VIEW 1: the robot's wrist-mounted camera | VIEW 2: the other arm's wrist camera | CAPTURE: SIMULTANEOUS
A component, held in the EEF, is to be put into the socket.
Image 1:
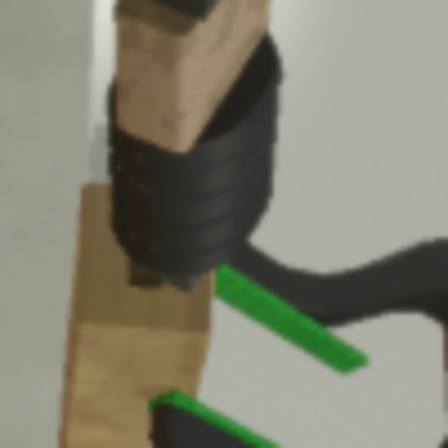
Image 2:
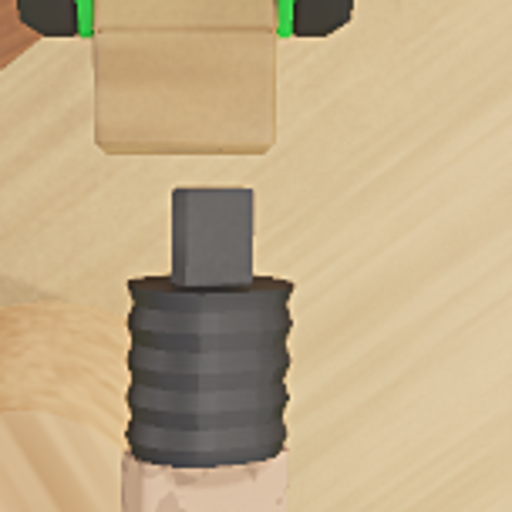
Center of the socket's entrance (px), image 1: (146, 256)
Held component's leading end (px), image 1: (191, 261)
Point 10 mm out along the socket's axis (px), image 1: (157, 195)
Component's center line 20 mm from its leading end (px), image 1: (194, 124)
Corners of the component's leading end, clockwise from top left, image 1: (192, 227), (224, 240), (190, 296), (158, 282)
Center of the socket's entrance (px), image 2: (185, 150)
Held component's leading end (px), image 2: (213, 188)
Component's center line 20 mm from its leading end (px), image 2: (208, 387)
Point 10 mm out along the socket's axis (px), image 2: (185, 251)
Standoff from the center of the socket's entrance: 4 mm
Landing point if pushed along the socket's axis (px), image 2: (214, 147)
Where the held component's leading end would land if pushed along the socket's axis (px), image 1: (186, 283)
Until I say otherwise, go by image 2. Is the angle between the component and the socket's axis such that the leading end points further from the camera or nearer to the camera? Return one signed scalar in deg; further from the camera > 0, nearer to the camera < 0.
-6
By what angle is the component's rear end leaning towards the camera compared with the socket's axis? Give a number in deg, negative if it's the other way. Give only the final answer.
-6
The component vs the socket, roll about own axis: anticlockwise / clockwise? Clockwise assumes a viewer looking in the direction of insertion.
Clockwise
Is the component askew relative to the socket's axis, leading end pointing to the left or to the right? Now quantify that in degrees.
1° right
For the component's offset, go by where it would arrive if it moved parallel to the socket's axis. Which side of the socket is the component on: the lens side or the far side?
the lens side
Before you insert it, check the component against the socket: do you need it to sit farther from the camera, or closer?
Farther
